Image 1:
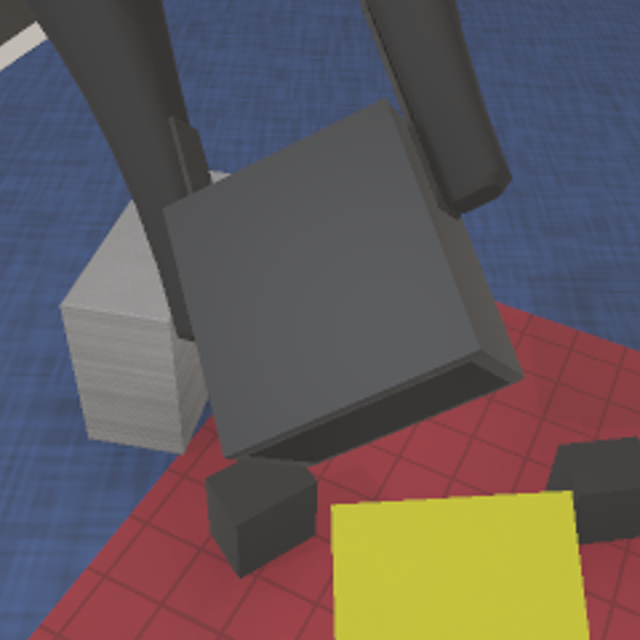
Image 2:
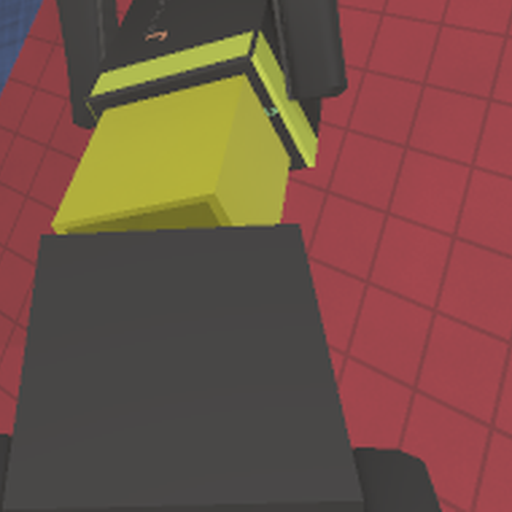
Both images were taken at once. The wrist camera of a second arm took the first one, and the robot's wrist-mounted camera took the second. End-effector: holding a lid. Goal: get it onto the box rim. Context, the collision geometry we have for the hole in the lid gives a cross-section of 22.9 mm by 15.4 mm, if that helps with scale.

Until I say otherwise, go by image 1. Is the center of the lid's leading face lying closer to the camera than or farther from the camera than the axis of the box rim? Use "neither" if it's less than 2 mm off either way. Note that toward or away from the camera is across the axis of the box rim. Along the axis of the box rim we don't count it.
closer

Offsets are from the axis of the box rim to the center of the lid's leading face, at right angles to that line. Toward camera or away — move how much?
2 mm away from the camera.

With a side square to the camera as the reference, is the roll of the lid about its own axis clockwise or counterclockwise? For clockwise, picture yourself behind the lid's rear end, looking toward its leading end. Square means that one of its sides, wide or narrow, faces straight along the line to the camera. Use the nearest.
clockwise

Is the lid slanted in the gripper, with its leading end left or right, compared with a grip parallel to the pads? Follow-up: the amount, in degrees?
0°

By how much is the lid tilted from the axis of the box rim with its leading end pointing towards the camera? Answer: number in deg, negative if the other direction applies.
+3

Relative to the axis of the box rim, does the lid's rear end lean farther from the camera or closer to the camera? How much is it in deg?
farther, 3°

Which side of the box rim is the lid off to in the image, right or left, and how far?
Left, 5 mm

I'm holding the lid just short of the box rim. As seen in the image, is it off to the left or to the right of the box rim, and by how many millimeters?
To the left, 5 mm

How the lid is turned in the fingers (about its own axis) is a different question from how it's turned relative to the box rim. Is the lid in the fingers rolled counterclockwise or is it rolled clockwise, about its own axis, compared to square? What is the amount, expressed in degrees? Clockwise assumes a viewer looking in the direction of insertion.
counterclockwise, 6°

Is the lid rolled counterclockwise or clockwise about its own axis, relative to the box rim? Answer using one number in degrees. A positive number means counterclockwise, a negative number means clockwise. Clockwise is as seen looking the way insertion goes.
-23
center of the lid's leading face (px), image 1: x=385, y=417
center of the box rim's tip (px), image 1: x=444, y=502
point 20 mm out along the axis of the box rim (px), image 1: x=429, y=303
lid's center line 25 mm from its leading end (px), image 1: x=314, y=198
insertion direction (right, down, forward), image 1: [0.06, 0.94, -0.34]
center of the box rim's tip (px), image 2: x=157, y=256
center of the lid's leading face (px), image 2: x=174, y=296
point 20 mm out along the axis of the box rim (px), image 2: x=106, y=422
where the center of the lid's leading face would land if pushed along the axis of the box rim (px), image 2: x=190, y=236
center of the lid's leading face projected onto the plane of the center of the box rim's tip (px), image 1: x=389, y=504

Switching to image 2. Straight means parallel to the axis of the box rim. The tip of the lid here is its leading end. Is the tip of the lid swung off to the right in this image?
No.

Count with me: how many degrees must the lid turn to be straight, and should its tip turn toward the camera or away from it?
6 degrees, toward the camera.

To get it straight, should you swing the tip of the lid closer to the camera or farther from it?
closer
